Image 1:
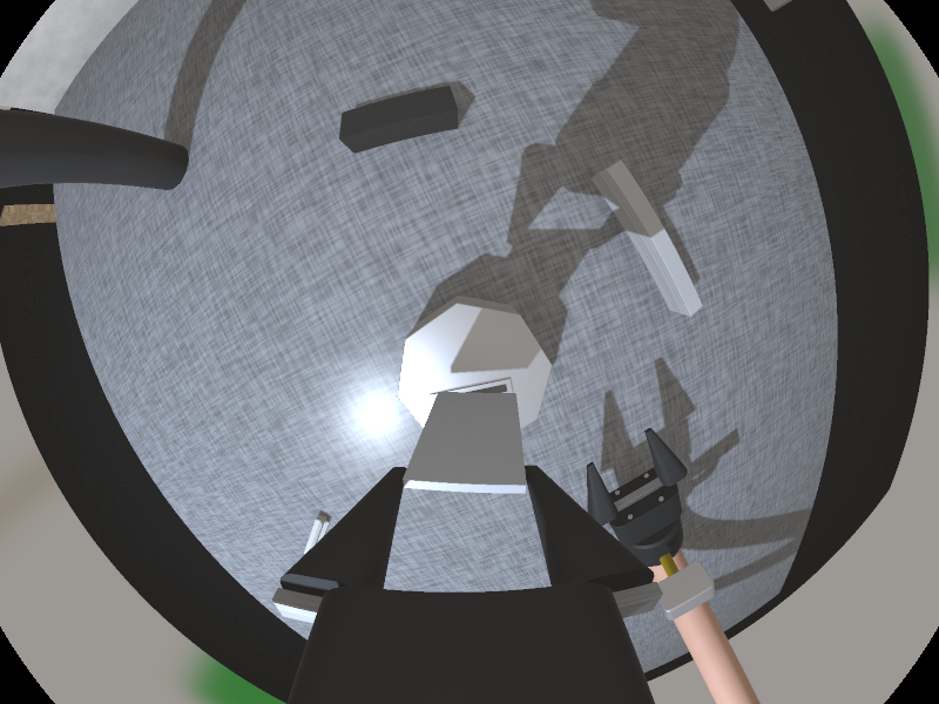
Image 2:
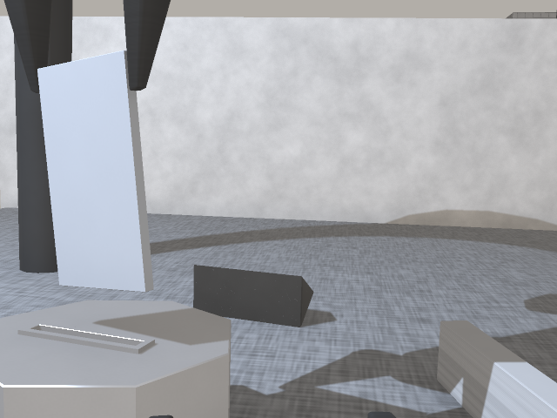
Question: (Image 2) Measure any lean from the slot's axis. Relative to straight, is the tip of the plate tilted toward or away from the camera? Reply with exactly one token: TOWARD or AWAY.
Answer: TOWARD
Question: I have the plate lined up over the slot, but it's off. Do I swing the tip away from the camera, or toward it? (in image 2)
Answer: Away from the camera.
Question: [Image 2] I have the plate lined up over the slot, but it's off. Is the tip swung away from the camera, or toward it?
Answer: Toward the camera.
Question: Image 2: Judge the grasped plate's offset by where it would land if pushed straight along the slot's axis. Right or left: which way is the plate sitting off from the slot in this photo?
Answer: right
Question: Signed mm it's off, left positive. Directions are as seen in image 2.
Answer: -8.1 mm
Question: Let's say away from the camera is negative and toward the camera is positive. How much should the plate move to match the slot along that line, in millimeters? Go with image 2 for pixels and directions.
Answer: +2.4 mm
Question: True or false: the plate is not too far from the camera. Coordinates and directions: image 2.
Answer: False
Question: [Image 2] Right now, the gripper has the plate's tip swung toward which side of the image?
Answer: Right
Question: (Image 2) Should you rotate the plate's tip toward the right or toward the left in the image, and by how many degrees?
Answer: Toward the left, 5°
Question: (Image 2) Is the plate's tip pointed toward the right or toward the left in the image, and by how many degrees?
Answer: Toward the right, 5°
